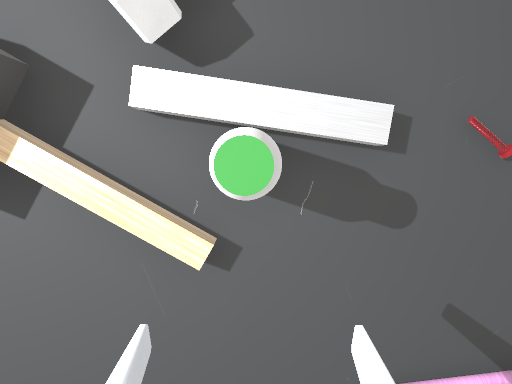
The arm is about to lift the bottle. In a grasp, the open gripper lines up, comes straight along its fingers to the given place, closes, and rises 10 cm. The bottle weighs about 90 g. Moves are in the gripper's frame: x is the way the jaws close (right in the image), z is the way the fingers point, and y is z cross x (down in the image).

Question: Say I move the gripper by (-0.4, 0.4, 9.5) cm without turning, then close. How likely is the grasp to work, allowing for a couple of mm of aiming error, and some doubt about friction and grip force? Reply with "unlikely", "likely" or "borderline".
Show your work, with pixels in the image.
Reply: Open fingertips: (187, 203) and (301, 204)
Their height above the table: 8.6 cm
Way in: clear.
The fingers overlap it by 0.1 cm from their tips.
They only catch its edge, so the first finger pushes it aside.
Answer: unlikely

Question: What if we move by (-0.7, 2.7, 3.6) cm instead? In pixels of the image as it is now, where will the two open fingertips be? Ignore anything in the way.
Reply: (161, 313) and (306, 314)

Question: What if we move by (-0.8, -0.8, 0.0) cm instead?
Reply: (120, 317) and (330, 318)
